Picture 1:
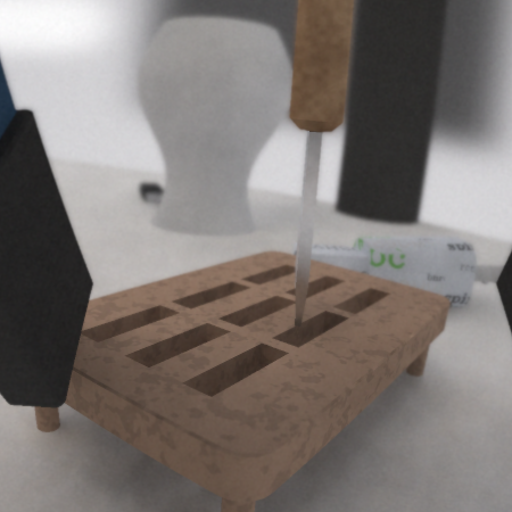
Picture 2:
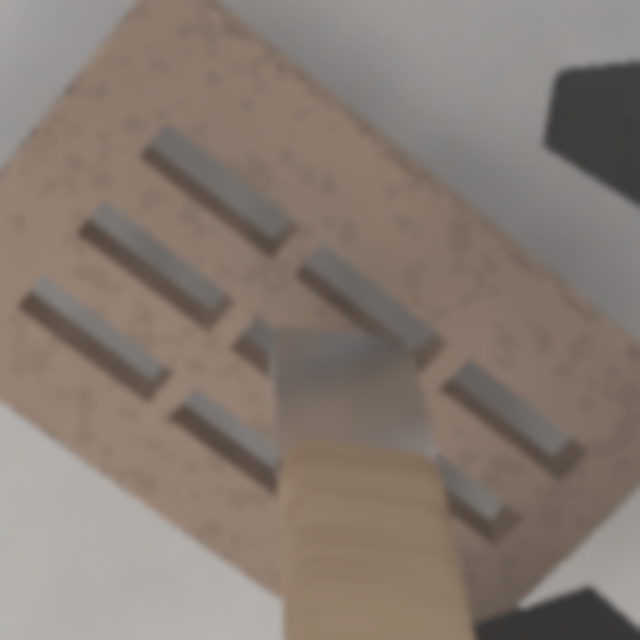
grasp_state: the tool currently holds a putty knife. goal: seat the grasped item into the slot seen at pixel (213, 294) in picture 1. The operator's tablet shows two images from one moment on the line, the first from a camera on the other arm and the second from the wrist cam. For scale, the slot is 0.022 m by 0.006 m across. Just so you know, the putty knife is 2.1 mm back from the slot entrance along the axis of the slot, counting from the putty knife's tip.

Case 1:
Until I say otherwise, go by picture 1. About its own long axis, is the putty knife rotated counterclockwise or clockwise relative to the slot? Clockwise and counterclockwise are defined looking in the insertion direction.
Counterclockwise

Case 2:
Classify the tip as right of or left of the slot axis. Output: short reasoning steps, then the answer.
Tip at [297, 310], slot at [213, 294]
Gap along the axis ≈ 2.1 mm
Pushed straight in, it lands at [296, 319]
Its miss has a component of 85.3 px right
Scale that way ≈ 4.54 px/mm
Offset = 85.3 / 4.54 = 18.8 mm
=> Right

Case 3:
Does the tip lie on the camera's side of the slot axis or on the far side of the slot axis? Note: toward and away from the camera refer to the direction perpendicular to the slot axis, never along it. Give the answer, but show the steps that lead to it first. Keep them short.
Picture 1: tip at [297, 310], slot at [213, 294]
Picture 2: tip at [340, 336], slot at [245, 449]
Let g be the gap along the axis, d the offset away from picture 1's camera, and s the offset to the right in picture 1
s ≈ 18.8 mm
In picture 1 it looks -2.1 mm out along the axis: 0.95 g + 0.33 d - 0.03 s = -2.1
In picture 2 it looks 11.3 mm across the axis (right is positive): -1.0 d + 0.02 s = 11.3
Solving: g = 2.2 mm, d = -10.9 mm
=> Camera's side

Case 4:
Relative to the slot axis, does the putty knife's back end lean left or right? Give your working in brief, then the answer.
Tip at [297, 310]
50 mm back along its center line: [319, 64]
If it were straight, that would be at [326, 66]
The difference has a component of 7.7 px left
At about 5.25 px/mm, that's 7.7 / 5.25 = 1.5 mm
Its back end leans asin(1.5 / 50) = 2° that way, so its tip points right
=> Left

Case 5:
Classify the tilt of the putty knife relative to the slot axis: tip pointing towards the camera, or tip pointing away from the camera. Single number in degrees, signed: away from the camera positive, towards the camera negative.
2
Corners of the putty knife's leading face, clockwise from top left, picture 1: [295, 295], [300, 296], [300, 326], [294, 325]
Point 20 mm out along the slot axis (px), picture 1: [219, 208]
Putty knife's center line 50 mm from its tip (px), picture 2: [365, 534]
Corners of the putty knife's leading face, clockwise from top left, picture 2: [278, 324], [404, 339], [402, 347], [277, 333]
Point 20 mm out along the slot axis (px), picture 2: [240, 520]
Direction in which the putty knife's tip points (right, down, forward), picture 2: [-0.09, -0.46, 0.88]
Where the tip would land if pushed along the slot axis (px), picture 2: [340, 330]
